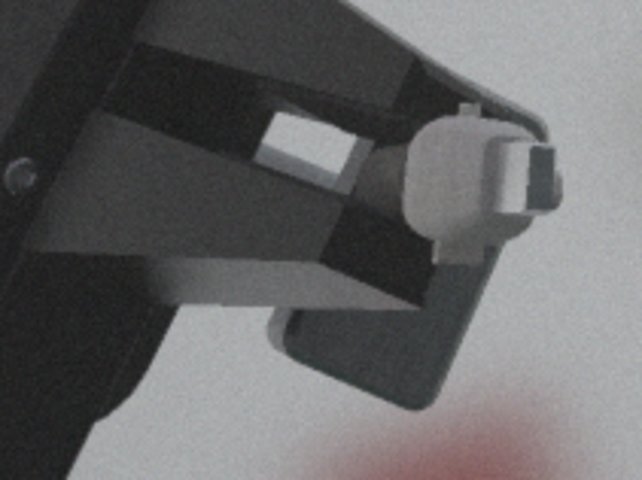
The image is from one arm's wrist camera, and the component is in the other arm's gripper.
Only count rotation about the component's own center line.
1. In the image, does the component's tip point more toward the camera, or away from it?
toward
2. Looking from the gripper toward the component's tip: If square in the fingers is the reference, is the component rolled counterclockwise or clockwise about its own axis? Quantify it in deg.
19° clockwise
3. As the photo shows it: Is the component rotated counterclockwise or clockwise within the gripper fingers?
counterclockwise
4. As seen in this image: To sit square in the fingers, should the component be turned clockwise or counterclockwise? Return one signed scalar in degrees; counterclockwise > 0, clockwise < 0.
-19
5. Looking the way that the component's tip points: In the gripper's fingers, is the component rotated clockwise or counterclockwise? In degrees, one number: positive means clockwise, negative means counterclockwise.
+19
